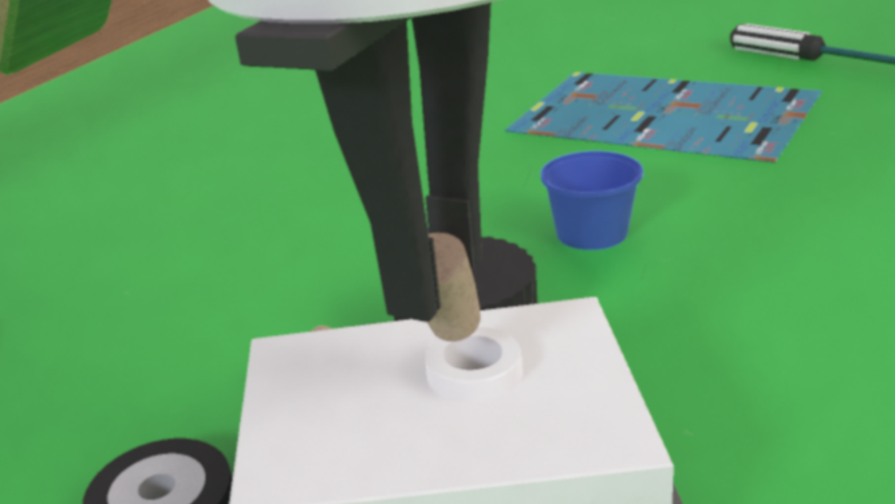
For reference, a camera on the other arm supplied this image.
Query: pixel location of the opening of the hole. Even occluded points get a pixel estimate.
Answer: (472, 352)

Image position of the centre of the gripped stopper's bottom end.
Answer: (455, 320)

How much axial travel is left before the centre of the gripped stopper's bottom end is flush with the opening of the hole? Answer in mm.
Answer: 12 mm

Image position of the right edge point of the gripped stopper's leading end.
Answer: (480, 315)

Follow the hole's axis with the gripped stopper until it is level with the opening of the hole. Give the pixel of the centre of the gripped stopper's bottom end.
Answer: (459, 360)

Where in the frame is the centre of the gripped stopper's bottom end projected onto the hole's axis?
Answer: (469, 312)

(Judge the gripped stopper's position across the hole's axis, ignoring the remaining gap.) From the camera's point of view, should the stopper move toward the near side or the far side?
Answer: Toward the far side.

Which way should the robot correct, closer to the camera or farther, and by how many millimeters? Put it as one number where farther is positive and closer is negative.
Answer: +3 mm

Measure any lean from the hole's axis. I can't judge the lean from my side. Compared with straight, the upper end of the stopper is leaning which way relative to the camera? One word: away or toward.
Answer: toward

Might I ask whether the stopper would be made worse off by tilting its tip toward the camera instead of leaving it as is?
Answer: No

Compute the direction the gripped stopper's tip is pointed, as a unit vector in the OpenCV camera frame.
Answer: [0.30, 0.60, 0.74]
